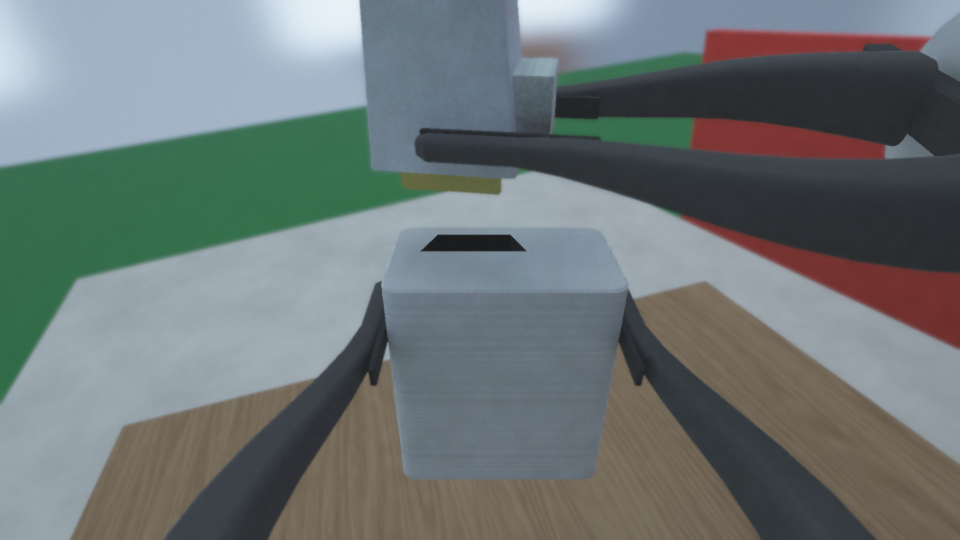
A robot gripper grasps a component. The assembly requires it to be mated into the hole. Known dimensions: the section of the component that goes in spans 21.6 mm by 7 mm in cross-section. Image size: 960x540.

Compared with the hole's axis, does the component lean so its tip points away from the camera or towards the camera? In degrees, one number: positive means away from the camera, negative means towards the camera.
+9
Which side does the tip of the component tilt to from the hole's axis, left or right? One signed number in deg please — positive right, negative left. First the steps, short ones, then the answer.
Tip at [455, 184]
30 mm back along its center line: [444, 34]
If it were straight, that would be at [450, 30]
The difference has a component of 5.9 px left
At about 5.46 px/mm, that's 5.9 / 5.46 = 1.1 mm
Its back end leans asin(1.1 / 30) = 2° that way, so its tip points right
=> +2
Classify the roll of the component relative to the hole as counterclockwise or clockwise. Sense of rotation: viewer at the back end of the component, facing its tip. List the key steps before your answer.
Across its tip, its midline runs from [411, 181] to [499, 187]
Matched to the hole, that would run from [410, 185] to [500, 182]
So it's rolled about 11° clockwise
=> Clockwise
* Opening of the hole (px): [473, 242]
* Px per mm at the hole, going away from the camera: 1.9
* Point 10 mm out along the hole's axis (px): [473, 202]
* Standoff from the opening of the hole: 14.3 mm
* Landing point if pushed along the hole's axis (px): [456, 242]
